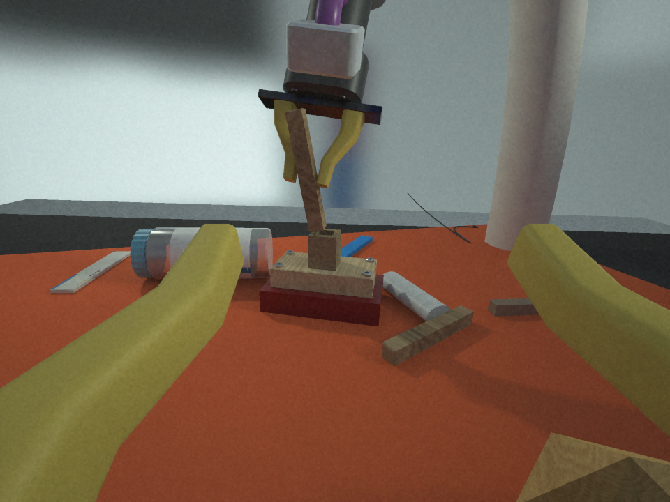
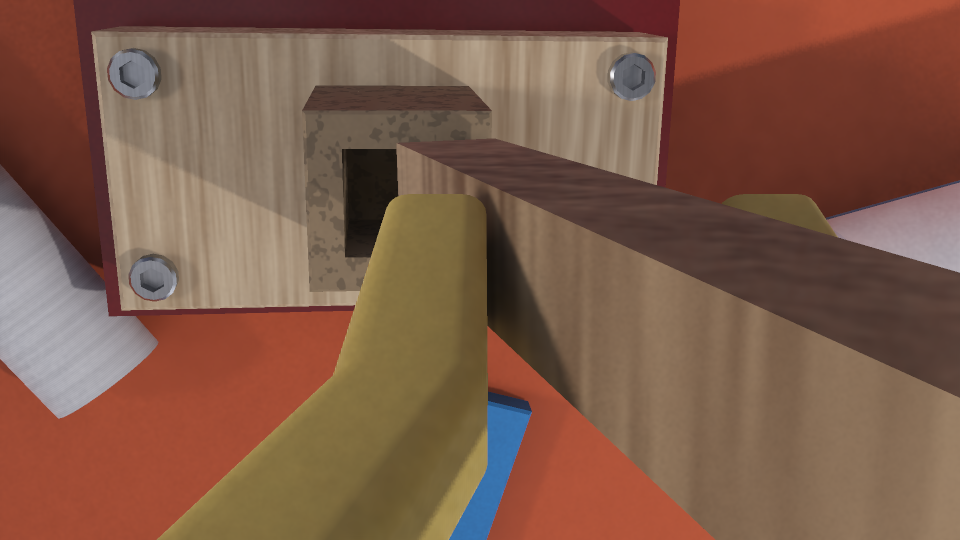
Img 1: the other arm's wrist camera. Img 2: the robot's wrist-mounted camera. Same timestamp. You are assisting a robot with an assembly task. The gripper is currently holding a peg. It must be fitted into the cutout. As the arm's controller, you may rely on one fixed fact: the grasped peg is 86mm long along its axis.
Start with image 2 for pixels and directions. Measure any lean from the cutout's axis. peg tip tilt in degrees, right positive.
-10
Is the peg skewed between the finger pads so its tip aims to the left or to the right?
left
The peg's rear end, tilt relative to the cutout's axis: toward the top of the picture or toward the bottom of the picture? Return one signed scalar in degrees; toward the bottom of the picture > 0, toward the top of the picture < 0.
-4
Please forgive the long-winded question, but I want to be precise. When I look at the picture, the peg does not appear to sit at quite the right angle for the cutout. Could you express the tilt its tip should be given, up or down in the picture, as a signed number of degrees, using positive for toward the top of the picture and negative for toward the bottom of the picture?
+4°
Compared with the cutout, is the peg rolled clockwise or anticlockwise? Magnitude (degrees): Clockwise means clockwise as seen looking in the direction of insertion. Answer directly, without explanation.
anticlockwise, 1°
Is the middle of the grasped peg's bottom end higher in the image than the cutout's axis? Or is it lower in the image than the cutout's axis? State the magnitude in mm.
higher, 2.1 mm
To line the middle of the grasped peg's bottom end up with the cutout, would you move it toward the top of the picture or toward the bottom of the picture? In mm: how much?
down, 2.1 mm
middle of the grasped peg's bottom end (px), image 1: (318, 229)
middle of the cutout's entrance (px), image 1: (325, 232)
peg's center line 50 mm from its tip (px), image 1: (305, 164)
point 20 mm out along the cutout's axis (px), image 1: (325, 207)
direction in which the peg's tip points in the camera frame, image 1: [0.16, 0.91, 0.37]
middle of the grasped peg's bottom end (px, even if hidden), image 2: (445, 190)
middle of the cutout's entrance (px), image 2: (399, 203)
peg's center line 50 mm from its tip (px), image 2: (644, 299)
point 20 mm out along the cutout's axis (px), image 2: (405, 251)
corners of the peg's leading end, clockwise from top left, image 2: (401, 148), (486, 144), (487, 229), (404, 235)
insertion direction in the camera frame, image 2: [-0.11, -0.30, 0.95]
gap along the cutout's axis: 2.8 mm
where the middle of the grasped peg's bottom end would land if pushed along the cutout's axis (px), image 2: (444, 185)
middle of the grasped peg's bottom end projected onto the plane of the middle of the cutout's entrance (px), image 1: (318, 232)
